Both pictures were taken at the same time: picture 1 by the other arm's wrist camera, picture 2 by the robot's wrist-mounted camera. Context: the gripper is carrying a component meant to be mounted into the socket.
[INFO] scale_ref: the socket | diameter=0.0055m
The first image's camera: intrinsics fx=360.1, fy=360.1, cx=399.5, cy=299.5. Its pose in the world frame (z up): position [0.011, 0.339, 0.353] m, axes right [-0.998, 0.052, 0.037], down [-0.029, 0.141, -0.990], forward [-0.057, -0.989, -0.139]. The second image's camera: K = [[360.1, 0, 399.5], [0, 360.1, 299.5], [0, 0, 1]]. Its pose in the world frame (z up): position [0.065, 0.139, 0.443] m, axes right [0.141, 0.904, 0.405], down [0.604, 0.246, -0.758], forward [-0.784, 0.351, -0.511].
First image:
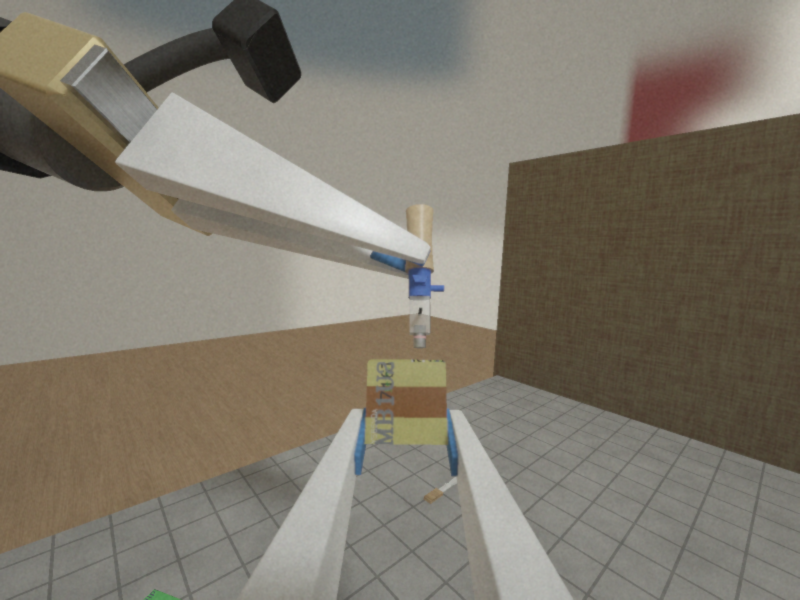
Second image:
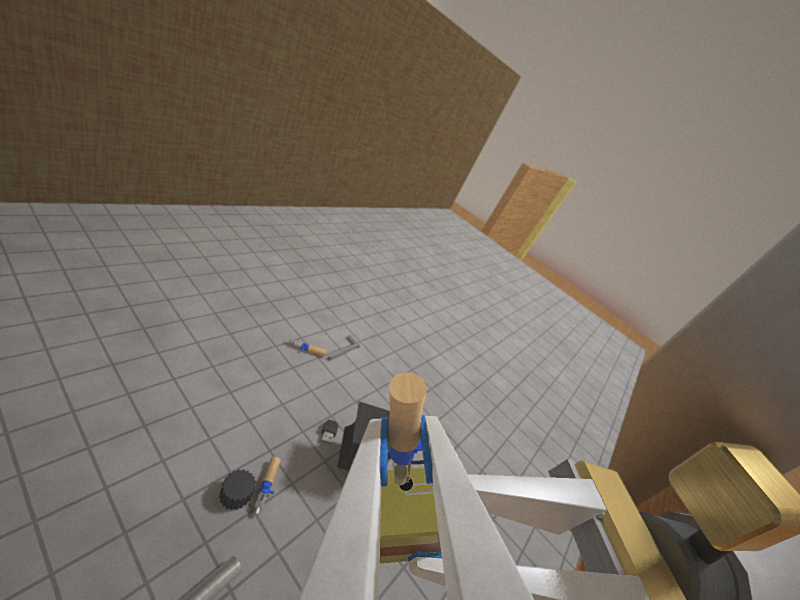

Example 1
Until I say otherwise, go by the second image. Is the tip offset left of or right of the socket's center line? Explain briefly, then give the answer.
Tip at [400, 479], socket at [405, 483]
Gap along the axis ≈ 6.8 mm
Pushed straight in, it lands at [400, 487]
Its miss has a component of 5.3 px left
Scale that way ≈ 2.44 px/mm
Offset = 5.3 / 2.44 = 2.2 mm
Answer: left

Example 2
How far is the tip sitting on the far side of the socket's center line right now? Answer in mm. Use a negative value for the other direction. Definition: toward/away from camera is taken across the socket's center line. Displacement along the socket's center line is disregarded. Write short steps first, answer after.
The second image: tip at [400, 479], socket at [405, 483]
The first image: tip at [419, 347], socket at [423, 364]
Let g be the gap along the axis, d the offset away from the second image's camera, and s the offset to the right in the second image
s ≈ -2.2 mm
In the second image it looks 1.6 mm out along the axis: 0.42 g + 0.91 d + 0.01 s = 1.6
In the first image it looks 6.4 mm out along the axis: 0.99 g - 0.01 d + 0.14 s = 6.4
Solving: g = 6.8 mm, d = -1.3 mm
Answer: -1.3

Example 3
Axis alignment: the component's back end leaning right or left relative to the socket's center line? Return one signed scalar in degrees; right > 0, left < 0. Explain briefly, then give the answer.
Tip at [400, 479]
50 mm back along its center line: [406, 400]
If it were straight, that would be at [394, 402]
The difference has a component of 12.5 px right
At about 3.2 px/mm, that's 12.5 / 3.2 = 3.9 mm
Its back end leans asin(3.9 / 50) = 4° that way, so its tip points left
Answer: 4
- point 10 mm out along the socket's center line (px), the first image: [423, 338]
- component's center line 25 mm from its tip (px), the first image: [419, 284]
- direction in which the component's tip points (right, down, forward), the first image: [-0.01, 0.97, -0.24]
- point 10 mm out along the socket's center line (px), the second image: [405, 471]
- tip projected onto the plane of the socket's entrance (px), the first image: [419, 365]

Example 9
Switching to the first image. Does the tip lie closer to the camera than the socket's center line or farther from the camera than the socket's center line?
farther

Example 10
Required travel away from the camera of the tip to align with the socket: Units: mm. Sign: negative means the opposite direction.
-2.1

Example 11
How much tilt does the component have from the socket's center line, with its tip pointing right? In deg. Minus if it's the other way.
0
